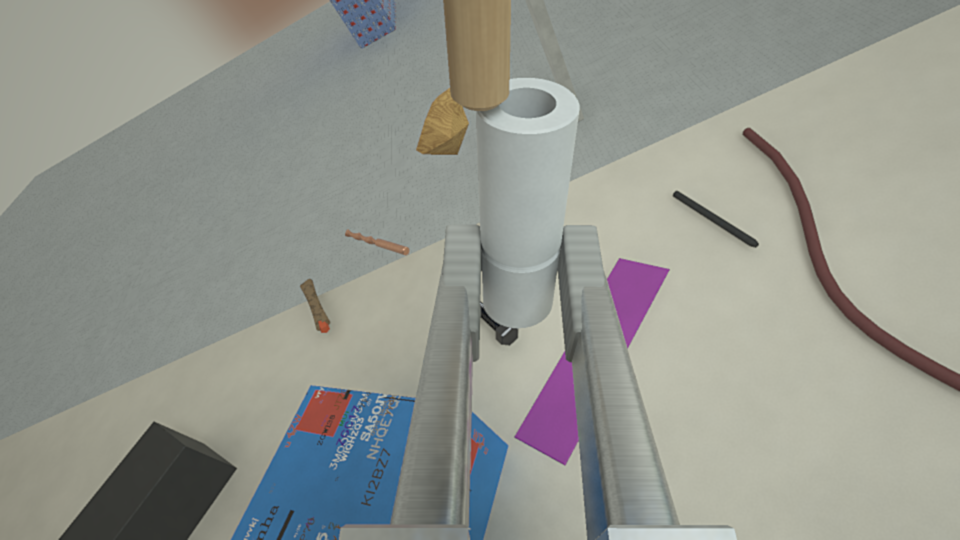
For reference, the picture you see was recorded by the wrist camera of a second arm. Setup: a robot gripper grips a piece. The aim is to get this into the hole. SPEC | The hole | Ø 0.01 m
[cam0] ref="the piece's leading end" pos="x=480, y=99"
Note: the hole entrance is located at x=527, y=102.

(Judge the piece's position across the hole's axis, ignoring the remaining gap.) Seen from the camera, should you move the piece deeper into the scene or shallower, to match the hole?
Deeper
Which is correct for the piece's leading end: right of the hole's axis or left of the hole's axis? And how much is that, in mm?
8.0 mm left
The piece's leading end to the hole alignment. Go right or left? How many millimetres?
8.0 mm right
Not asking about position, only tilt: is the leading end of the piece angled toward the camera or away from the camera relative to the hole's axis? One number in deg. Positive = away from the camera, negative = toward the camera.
0
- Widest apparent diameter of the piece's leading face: 42 px
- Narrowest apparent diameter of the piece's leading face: 22 px
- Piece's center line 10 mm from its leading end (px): x=478, y=38
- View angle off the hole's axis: 60°
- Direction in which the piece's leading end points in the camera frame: [0.00, 0.65, 0.76]
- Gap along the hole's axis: 1.6 mm
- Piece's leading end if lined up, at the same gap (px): x=527, y=93
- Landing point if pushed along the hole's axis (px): x=480, y=108
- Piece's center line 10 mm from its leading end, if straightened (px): x=478, y=38
